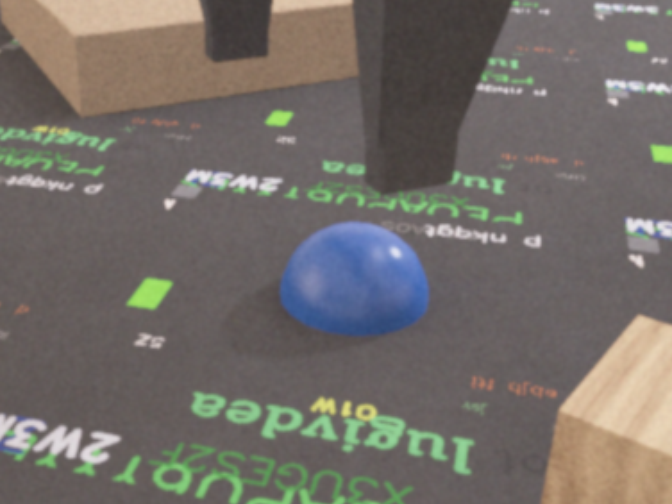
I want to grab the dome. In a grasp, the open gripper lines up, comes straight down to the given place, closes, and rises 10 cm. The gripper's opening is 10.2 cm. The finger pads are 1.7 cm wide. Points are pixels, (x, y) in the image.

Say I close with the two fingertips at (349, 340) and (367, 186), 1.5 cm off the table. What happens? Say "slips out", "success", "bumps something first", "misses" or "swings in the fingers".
slips out
